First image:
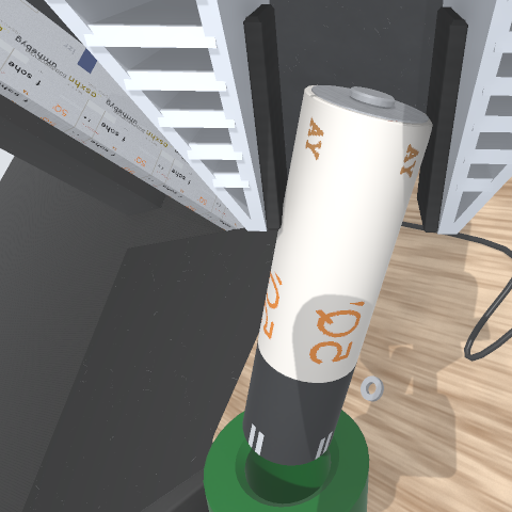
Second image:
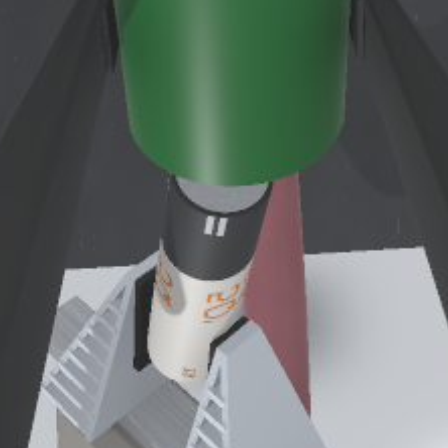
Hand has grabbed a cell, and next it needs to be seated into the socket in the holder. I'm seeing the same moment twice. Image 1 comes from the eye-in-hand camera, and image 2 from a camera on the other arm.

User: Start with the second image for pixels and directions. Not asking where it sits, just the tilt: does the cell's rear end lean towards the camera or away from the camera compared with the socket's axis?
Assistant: Away
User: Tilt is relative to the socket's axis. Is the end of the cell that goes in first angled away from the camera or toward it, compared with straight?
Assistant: toward
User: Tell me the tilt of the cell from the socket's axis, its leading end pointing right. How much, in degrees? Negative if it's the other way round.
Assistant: 8.7
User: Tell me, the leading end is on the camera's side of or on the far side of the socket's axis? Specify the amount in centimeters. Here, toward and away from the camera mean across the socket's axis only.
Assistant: 0.12 cm to the camera's side
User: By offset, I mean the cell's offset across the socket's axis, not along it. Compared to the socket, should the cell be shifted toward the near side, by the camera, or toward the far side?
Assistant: Toward the far side, 1.2 mm.
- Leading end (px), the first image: (288, 425)
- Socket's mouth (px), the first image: (287, 456)
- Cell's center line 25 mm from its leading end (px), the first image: (313, 329)
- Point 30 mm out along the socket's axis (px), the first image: (279, 351)
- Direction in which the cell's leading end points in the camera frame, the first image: [-0.23, 0.86, 0.45]
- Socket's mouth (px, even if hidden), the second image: (237, 108)
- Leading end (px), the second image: (222, 171)
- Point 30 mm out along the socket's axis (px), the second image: (241, 230)
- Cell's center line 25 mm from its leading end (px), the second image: (207, 247)
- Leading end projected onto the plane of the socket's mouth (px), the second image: (220, 114)
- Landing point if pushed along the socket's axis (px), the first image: (291, 468)
